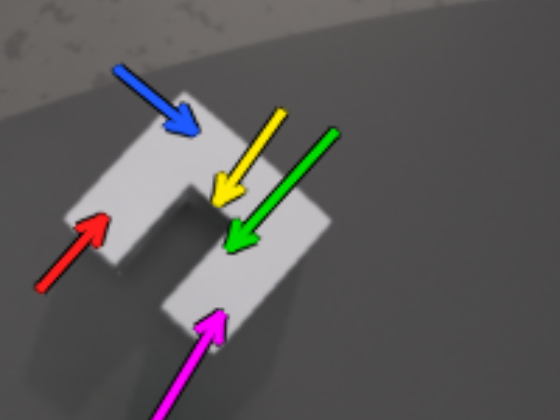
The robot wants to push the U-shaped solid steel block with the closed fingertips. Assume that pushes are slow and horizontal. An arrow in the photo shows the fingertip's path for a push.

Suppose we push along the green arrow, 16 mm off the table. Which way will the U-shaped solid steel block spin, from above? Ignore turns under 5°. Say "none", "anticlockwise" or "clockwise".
clockwise
